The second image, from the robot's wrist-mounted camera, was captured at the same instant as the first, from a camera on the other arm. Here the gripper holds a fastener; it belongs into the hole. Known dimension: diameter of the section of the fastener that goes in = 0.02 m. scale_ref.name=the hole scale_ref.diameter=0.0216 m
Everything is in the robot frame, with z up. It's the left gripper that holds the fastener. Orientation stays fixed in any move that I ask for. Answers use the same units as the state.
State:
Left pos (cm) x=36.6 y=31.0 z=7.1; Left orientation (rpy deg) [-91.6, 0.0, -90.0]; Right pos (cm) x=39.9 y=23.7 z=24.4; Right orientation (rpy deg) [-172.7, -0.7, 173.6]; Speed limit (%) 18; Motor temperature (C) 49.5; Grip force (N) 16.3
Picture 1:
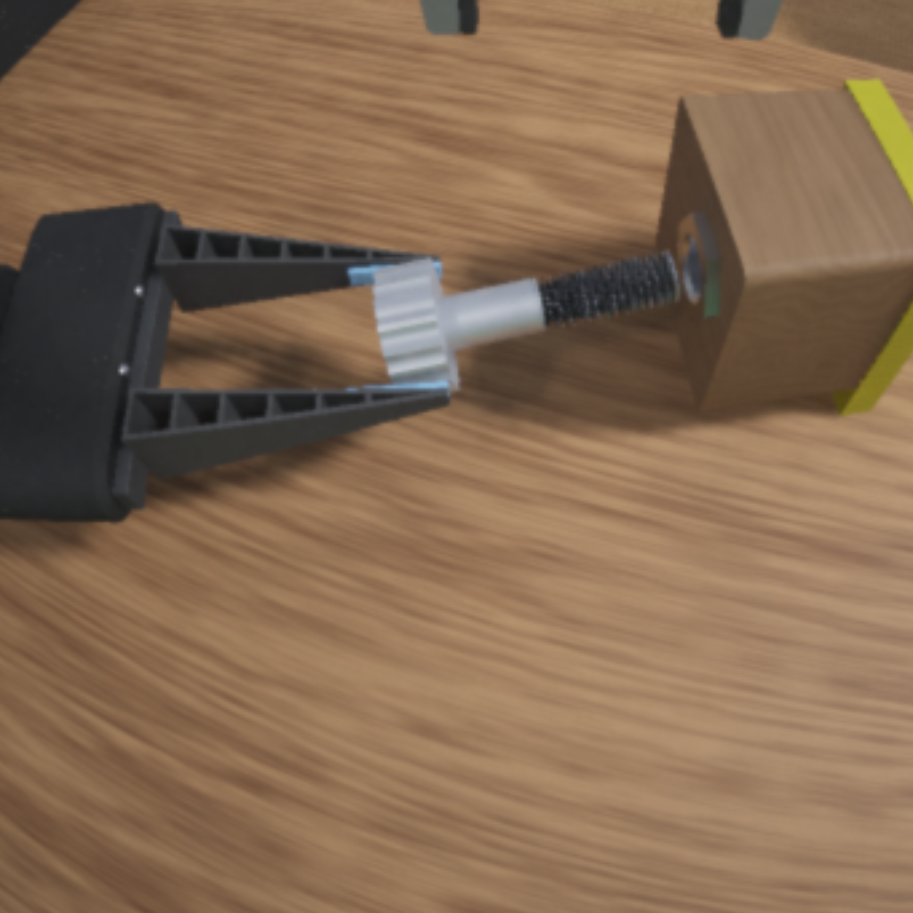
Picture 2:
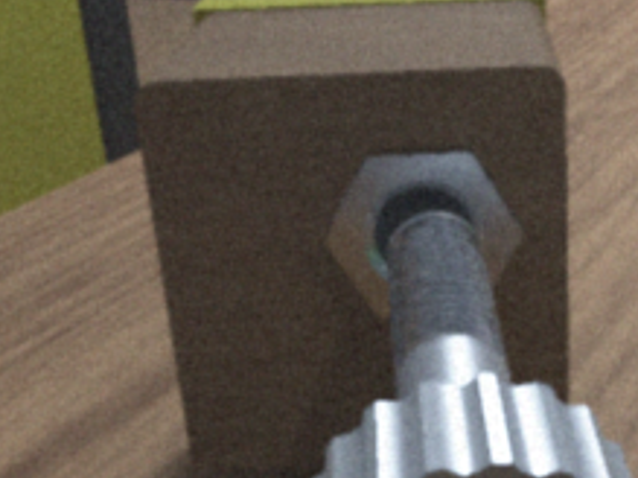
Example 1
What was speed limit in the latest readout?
18%

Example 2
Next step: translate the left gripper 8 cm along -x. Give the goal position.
x=28.6 y=31.0 z=7.1
